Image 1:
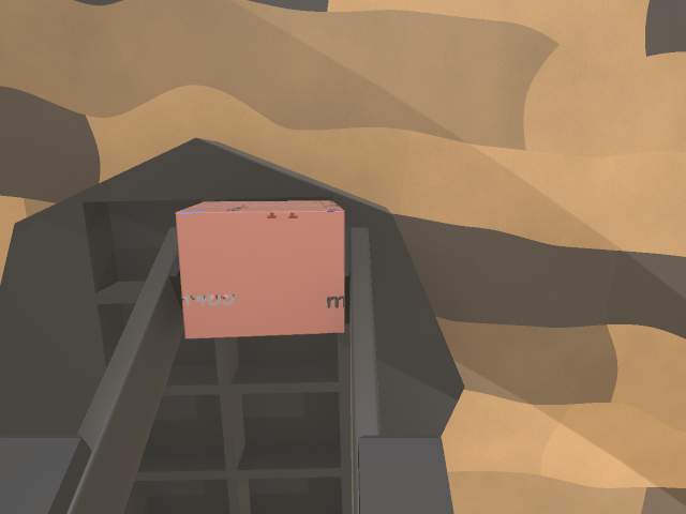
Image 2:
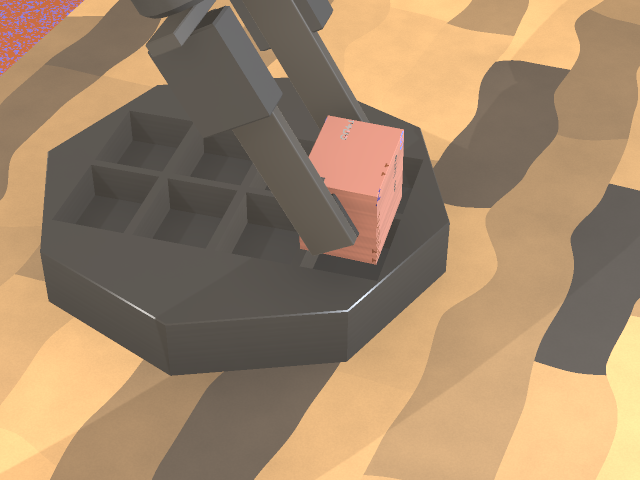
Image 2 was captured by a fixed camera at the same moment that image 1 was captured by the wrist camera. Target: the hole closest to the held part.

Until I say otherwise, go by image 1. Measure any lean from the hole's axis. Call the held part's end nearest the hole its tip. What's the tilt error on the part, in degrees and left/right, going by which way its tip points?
6° left
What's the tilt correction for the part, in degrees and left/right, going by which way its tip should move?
6° right
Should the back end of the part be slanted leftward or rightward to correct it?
It should be slanted leftward.
